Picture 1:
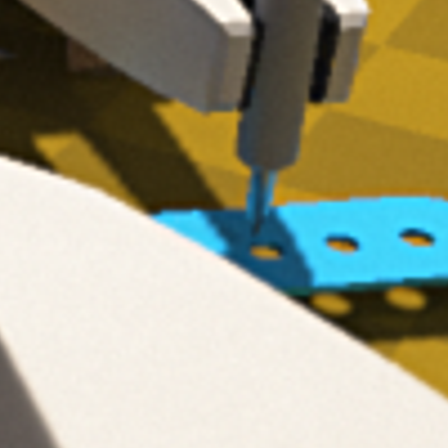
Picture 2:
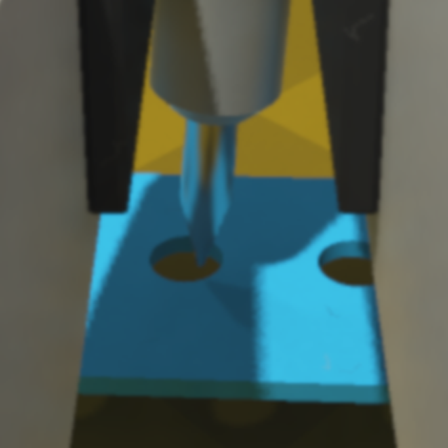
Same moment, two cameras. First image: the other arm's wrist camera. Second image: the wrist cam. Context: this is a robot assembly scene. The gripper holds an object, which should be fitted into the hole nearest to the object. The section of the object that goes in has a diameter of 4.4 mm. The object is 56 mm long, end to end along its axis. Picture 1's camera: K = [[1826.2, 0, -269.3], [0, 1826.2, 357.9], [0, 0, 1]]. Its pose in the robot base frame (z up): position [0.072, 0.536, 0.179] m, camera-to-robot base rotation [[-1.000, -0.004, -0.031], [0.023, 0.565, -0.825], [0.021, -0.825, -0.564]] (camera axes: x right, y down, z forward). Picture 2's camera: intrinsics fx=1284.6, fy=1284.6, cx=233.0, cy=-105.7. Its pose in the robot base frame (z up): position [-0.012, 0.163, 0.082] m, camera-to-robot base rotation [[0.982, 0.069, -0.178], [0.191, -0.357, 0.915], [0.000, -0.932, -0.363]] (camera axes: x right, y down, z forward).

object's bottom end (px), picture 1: (254, 236)
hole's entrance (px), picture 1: (265, 249)
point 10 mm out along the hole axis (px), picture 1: (276, 200)
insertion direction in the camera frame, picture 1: [-0.02, 0.83, 0.56]
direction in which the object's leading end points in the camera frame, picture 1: [0.05, 0.79, 0.61]
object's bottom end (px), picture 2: (200, 263)
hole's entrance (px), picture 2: (186, 258)
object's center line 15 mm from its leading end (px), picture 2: (213, 109)
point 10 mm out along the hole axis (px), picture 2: (184, 161)
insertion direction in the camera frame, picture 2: [0.00, 0.93, 0.36]
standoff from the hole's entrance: 1.4 mm
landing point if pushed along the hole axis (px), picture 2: (200, 276)
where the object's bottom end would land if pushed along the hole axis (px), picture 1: (252, 242)
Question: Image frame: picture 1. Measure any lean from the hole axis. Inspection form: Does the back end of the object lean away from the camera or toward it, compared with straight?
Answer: The back end leans 4° toward the camera.
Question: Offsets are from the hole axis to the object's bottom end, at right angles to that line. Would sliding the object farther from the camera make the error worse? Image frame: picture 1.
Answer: Yes
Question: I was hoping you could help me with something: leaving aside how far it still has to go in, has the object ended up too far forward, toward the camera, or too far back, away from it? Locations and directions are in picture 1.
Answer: back
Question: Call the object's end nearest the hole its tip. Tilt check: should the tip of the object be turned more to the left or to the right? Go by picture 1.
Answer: left
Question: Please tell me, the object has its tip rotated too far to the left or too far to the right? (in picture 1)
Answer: Too far to the right.
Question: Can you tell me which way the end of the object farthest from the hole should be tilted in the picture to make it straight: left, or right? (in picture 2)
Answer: Left
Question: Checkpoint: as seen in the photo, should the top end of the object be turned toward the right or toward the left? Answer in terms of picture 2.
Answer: left
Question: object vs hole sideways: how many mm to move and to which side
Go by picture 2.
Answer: 1.2 mm, left
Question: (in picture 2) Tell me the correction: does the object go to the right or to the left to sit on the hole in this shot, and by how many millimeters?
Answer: To the left, 1.2 millimeters
